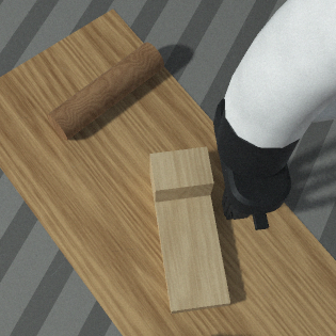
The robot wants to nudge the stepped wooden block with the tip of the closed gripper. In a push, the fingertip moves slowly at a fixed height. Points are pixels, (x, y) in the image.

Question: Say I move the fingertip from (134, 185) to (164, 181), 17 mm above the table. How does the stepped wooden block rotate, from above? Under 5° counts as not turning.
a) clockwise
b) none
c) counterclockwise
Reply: a
